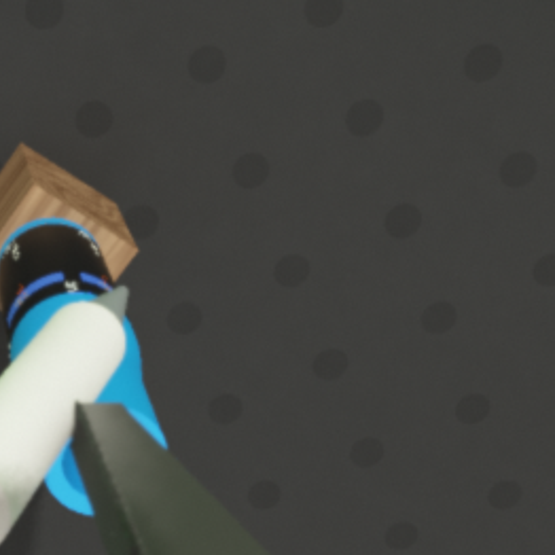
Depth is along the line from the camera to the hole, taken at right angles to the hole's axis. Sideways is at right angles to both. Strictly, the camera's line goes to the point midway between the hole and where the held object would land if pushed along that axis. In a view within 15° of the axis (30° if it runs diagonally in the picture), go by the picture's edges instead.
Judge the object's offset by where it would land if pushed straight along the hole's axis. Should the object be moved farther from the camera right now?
Yes
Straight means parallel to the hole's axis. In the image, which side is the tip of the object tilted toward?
Right
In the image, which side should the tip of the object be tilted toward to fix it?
Left
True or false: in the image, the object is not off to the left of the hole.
True
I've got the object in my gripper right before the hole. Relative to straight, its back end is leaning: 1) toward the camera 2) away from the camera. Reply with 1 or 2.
1
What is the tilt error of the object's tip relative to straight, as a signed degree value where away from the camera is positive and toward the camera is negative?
+10°
